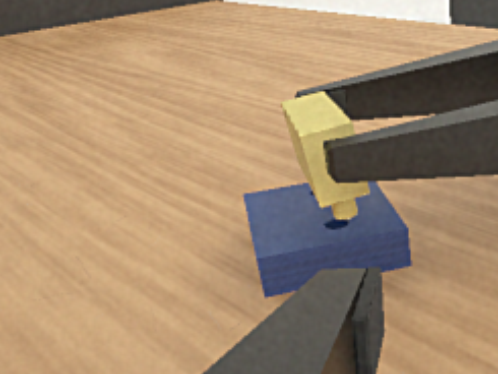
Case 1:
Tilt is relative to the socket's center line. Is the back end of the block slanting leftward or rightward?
It slants leftward.
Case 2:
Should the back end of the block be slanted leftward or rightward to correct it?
It should be slanted rightward.
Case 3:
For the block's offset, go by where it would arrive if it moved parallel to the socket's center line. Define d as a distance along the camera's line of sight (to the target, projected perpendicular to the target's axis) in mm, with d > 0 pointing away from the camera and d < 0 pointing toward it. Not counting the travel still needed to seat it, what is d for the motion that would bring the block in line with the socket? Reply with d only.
17.1
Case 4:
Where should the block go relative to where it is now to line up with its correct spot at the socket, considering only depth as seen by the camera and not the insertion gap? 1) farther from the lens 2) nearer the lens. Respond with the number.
1
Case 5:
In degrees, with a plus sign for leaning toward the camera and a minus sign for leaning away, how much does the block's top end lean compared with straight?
-3°
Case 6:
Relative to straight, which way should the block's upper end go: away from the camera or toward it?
Its upper end should go toward the camera.
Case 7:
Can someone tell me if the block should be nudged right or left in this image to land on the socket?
It should be nudged left.
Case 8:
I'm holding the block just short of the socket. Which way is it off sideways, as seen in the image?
Right.
